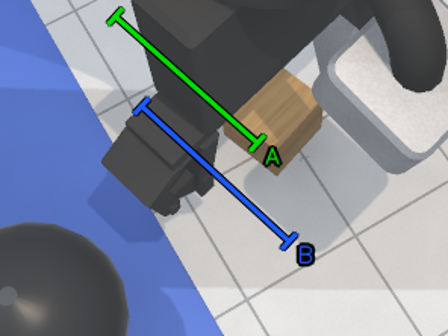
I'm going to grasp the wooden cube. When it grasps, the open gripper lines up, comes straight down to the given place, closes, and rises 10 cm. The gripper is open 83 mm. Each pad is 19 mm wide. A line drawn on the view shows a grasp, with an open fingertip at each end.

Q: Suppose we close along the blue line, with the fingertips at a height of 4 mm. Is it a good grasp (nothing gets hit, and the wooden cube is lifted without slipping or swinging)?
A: No
